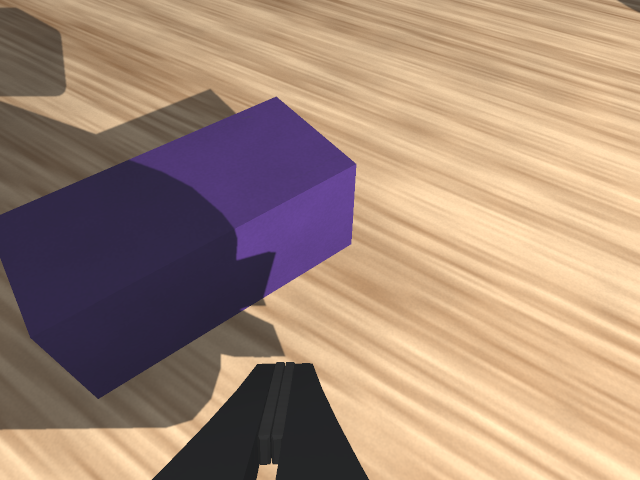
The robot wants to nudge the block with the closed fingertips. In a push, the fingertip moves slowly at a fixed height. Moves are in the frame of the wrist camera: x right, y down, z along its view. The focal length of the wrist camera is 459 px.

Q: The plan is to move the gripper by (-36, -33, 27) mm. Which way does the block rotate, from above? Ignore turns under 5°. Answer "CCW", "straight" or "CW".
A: CW
